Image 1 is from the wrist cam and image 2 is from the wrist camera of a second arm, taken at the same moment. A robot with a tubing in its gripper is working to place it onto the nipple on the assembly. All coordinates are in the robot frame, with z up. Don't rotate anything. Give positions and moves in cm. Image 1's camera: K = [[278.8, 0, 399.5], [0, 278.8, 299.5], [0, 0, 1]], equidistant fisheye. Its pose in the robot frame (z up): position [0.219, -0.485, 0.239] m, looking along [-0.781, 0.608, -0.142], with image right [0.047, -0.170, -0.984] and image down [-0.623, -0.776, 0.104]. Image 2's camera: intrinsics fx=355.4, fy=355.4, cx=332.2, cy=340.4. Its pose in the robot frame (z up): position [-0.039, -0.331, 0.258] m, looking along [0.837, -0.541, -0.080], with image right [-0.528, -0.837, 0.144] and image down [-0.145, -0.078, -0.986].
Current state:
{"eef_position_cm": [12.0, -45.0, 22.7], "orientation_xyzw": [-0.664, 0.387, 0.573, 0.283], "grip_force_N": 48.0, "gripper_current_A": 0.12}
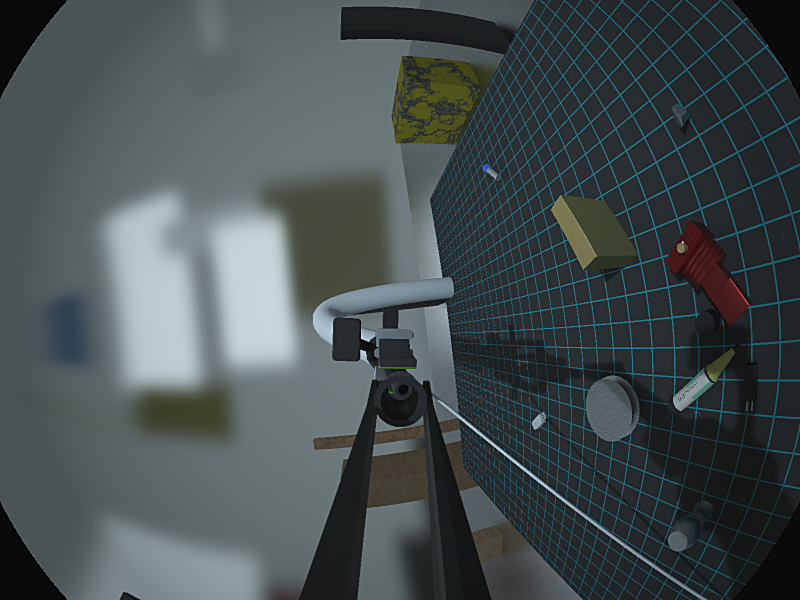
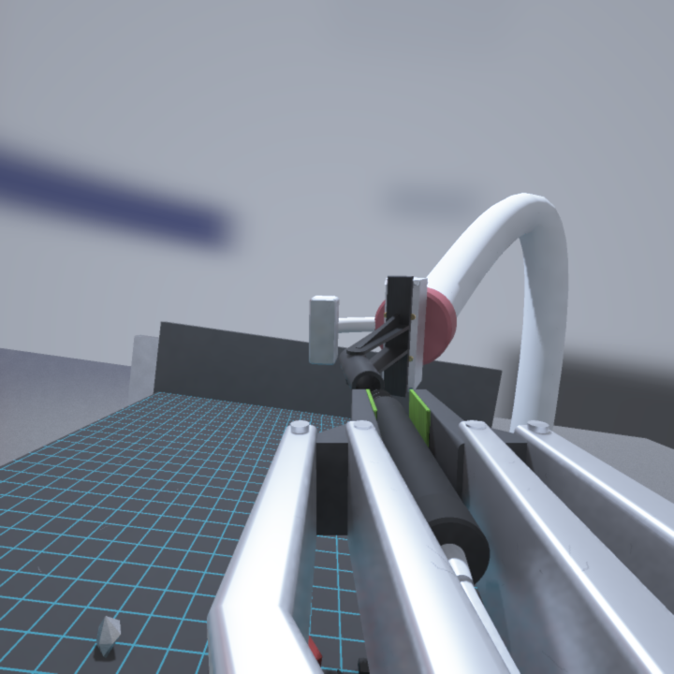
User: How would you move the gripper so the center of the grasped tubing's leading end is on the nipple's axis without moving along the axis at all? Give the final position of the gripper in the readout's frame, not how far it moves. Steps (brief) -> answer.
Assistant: Now at [12.0, -45.0, 22.7]
Move by [-0.2, -0.3, -0.2]
x: 12.0 - 0.2 = 11.8
y: -45.0 - 0.3 = -45.3
z: 22.7 - 0.2 = 22.5
So: [11.8, -45.3, 22.5]

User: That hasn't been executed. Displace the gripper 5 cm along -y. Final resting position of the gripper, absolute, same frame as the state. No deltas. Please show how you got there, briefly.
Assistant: Now at [12.0, -45.0, 22.7]
Move by [0.0, -5.0, 0.0]
x: 12.0 + 0.0 = 12.0
y: -45.0 - 5.0 = -50.0
z: 22.7 + 0.0 = 22.7
So: [12.0, -50.0, 22.7]
